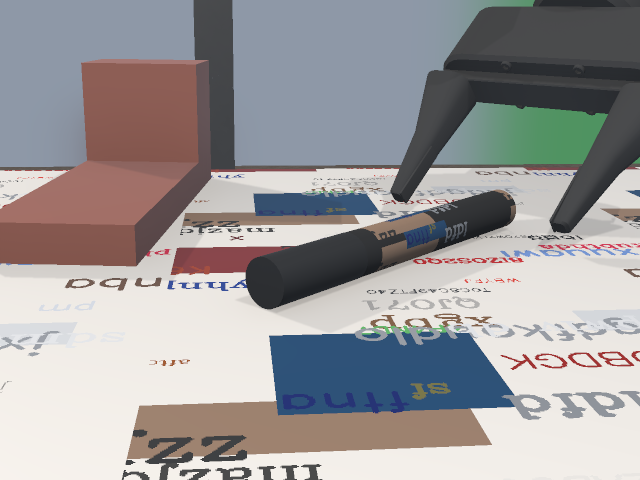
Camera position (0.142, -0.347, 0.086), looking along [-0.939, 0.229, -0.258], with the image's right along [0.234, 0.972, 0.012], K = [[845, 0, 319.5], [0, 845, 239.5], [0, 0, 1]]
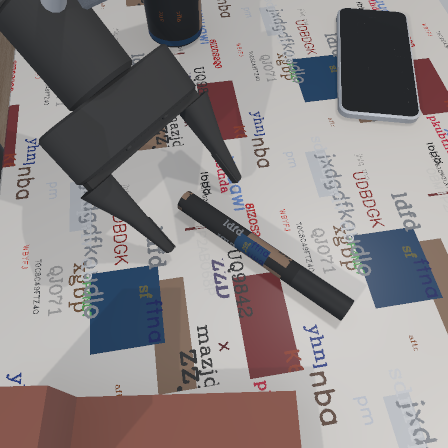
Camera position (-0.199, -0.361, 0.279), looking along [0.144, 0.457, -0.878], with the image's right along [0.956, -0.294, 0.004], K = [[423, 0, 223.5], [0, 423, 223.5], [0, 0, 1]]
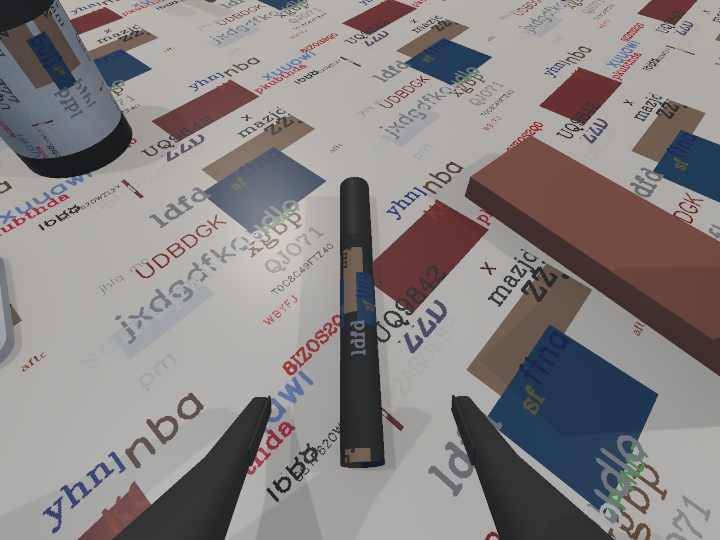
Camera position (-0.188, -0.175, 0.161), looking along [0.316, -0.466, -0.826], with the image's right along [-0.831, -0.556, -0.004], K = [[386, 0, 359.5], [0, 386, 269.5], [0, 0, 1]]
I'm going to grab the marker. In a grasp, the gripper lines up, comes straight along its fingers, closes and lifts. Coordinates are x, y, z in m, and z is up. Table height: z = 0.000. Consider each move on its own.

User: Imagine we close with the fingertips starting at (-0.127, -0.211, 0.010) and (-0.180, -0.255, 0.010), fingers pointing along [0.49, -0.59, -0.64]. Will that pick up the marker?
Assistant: Yes

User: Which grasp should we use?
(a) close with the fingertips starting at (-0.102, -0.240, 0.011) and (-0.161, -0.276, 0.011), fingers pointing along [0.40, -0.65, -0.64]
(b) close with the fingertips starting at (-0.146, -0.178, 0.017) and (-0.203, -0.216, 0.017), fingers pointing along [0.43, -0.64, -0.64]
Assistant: (a)

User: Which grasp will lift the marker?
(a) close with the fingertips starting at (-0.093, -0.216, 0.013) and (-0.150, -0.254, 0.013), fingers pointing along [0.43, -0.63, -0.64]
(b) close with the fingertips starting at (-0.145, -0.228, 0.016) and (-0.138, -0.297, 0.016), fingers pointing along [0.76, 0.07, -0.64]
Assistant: (a)

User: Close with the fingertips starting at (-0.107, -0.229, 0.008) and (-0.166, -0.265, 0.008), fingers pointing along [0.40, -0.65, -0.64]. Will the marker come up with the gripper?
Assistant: Yes

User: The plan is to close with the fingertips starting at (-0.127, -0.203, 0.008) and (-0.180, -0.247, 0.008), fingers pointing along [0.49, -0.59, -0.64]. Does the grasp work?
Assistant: Yes

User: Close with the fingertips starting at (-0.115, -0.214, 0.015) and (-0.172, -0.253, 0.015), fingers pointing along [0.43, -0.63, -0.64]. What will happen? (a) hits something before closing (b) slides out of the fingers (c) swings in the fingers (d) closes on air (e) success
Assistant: b

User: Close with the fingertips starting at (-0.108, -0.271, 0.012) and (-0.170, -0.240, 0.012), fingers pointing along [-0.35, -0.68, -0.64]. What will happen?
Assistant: It slips out of the fingers as they lift.

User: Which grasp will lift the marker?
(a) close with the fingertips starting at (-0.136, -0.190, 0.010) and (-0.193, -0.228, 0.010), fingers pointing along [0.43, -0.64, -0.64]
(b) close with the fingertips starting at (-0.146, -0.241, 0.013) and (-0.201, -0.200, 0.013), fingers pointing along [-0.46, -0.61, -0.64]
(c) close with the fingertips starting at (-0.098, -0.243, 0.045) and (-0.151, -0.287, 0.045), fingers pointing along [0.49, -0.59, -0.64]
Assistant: (a)
